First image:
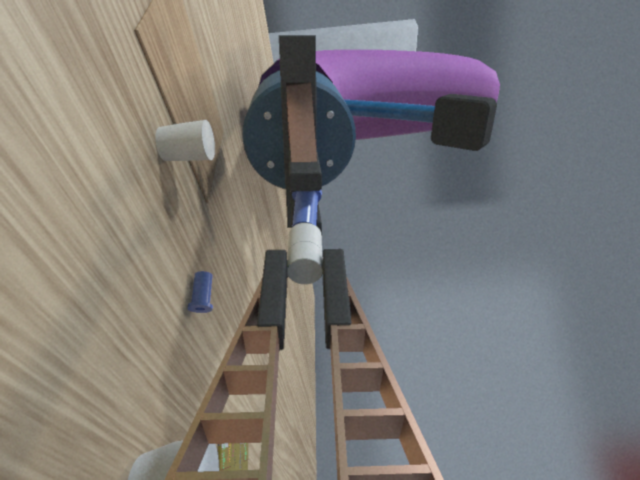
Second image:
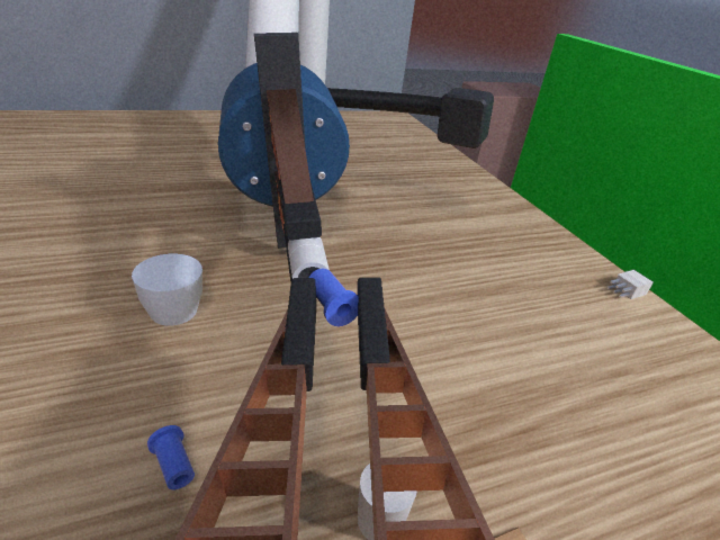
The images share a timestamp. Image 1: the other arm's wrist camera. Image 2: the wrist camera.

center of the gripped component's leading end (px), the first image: [304, 228]
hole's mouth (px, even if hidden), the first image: [304, 236]
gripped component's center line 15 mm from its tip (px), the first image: [306, 203]
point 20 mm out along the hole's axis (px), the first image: [305, 211]
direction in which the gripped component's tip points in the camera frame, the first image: [-0.04, 0.81, -0.58]
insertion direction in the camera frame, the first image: [0.03, 0.62, -0.78]
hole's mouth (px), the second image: [311, 277]
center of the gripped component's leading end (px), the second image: [320, 280]
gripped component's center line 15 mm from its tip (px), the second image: [336, 300]
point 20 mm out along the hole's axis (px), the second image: [318, 311]
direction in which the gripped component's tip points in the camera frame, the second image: [-0.46, -0.48, 0.75]
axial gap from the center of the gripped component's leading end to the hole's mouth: 1.6 mm
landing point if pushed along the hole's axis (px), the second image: [319, 277]
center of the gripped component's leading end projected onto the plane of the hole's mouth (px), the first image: [304, 230]
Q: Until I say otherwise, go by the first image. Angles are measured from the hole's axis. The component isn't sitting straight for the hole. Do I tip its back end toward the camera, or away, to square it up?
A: Away
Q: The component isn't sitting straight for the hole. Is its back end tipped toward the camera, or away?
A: Toward
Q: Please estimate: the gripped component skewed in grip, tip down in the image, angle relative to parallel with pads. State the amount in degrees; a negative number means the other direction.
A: 25
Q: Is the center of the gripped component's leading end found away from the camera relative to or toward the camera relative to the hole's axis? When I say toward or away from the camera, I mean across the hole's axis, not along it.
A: toward
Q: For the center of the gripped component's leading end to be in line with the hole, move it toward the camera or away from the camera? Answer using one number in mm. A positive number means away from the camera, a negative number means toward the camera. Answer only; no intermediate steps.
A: 3.2
